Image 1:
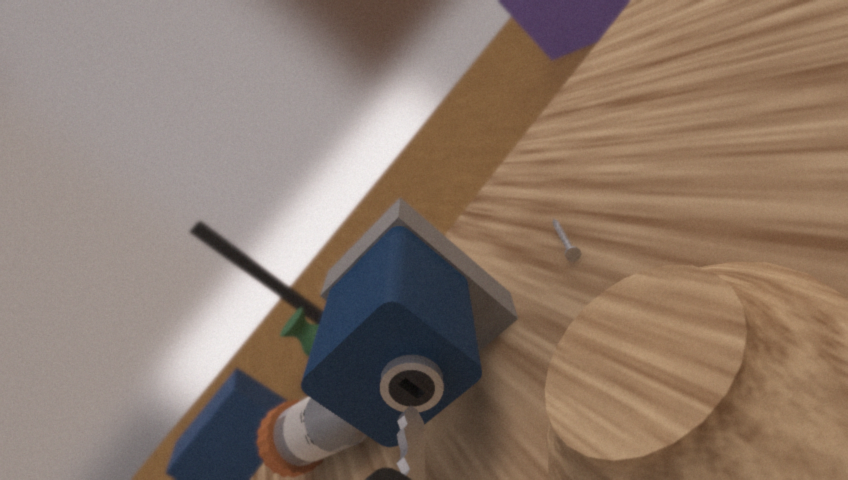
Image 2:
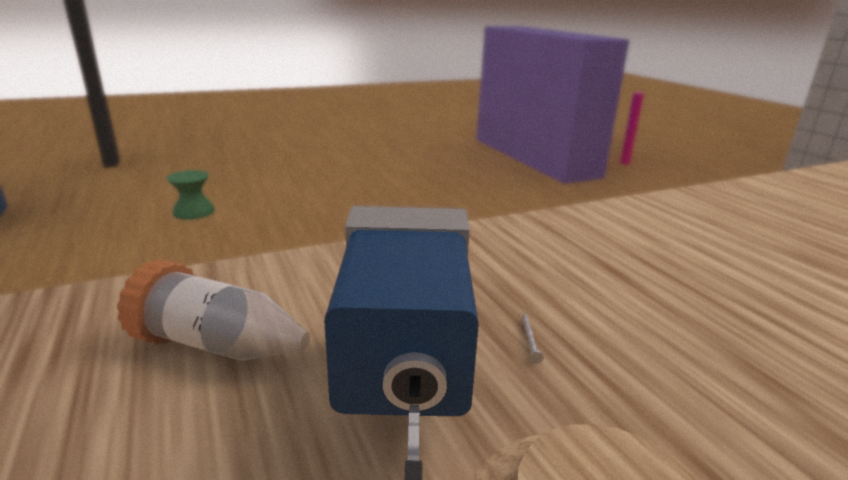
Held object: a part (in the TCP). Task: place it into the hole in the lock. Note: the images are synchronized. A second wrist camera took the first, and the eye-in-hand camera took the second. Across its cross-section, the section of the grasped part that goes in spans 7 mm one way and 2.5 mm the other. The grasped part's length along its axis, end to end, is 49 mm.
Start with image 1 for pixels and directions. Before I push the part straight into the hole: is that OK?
Yes. It's lined up and straight, so slide it straight in.
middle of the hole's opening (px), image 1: (411, 388)
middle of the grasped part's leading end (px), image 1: (410, 410)
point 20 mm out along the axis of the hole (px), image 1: (410, 444)
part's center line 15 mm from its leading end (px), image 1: (410, 455)
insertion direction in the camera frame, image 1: [0.00, -0.42, 0.91]
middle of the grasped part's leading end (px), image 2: (414, 407)
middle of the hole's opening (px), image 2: (414, 386)
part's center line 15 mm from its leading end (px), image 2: (413, 454)
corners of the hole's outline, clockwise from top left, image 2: (409, 375), (420, 375), (420, 397), (408, 396)
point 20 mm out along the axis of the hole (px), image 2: (413, 442)
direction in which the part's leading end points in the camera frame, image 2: [0.00, -0.44, 0.90]
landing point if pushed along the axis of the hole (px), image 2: (414, 385)
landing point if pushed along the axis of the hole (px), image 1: (411, 388)
